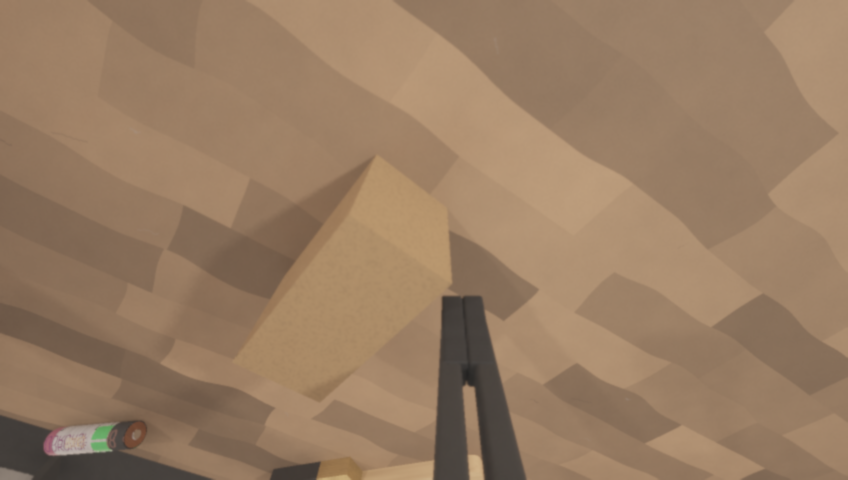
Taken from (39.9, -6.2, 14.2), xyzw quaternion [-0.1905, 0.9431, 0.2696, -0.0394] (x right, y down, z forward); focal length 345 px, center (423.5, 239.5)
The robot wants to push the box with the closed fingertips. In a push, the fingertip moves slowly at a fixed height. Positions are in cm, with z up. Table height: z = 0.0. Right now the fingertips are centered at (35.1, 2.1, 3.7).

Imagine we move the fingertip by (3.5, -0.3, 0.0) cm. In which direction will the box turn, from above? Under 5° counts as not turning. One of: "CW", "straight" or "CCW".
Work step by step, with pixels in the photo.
The push goes from (461, 306) to (380, 274).
In the photo, it goes mostly left.
The center of mass is at (348, 279). Projected to the push's height, it's at (342, 294).
The push's line passes above the center of mass.
Pushing left, above the center of mass, turns it counterclockwise.
Answer: CCW
